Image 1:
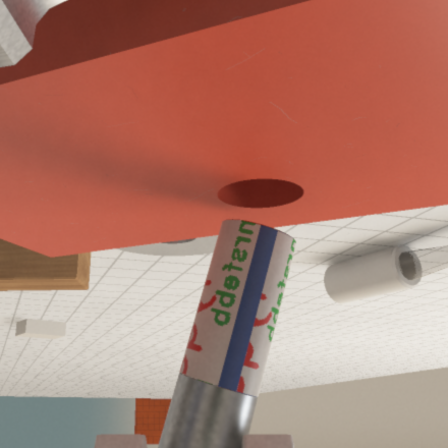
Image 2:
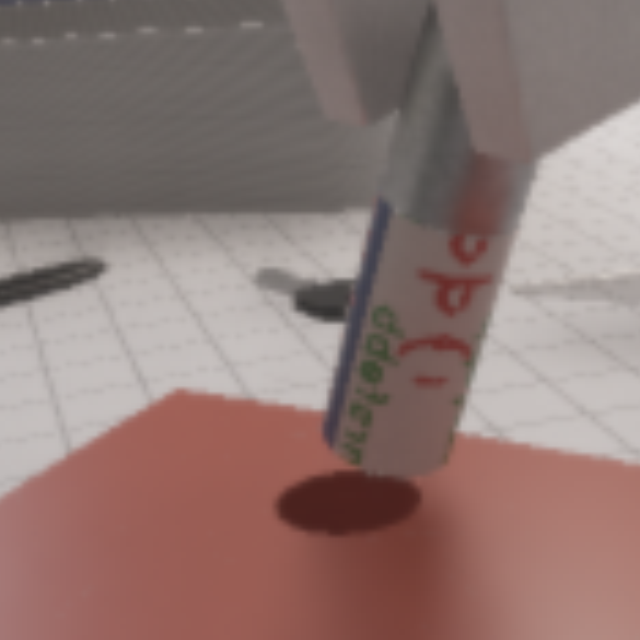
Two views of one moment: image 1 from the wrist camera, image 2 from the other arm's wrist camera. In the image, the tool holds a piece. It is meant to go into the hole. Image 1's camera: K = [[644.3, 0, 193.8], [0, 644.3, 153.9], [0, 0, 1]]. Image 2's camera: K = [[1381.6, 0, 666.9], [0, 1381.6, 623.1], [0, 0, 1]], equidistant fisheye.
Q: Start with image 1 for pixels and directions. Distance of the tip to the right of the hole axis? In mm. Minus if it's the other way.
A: 0
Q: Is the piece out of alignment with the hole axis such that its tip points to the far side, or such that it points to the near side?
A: near side
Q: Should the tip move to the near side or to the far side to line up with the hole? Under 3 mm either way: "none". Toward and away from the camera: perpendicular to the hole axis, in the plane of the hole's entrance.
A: near side
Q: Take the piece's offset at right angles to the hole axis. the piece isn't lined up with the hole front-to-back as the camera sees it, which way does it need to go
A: forward, toward the camera
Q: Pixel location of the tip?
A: [259, 230]
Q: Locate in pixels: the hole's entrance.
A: [260, 194]
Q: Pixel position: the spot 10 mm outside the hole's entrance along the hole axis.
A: [262, 247]
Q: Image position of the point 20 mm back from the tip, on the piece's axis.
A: [230, 337]
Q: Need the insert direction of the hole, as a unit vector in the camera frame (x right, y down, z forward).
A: [0.00, -0.92, 0.40]
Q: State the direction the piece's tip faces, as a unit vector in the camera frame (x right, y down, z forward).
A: [0.28, -0.92, 0.27]
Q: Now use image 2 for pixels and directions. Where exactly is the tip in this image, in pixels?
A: [385, 441]
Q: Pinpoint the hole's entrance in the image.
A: [348, 500]
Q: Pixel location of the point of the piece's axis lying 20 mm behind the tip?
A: [429, 276]
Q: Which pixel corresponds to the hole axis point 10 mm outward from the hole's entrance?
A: [342, 413]
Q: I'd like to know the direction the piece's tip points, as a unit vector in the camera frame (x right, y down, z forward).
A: [-0.32, 0.75, 0.58]
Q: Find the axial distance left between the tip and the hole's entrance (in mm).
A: 5
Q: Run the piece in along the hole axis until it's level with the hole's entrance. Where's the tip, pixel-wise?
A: [387, 485]
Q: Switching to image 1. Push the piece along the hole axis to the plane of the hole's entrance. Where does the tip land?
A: [258, 203]
